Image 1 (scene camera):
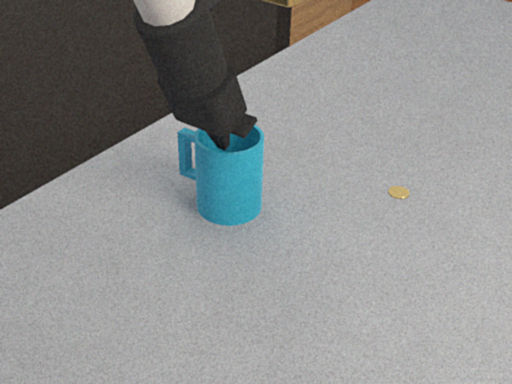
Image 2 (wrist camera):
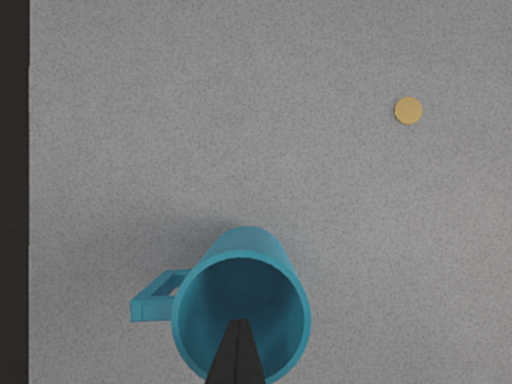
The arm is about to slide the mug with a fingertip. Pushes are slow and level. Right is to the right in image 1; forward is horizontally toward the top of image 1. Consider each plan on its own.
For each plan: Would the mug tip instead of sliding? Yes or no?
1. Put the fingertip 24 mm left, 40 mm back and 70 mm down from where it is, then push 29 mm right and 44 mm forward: No
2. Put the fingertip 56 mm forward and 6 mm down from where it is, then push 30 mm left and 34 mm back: No
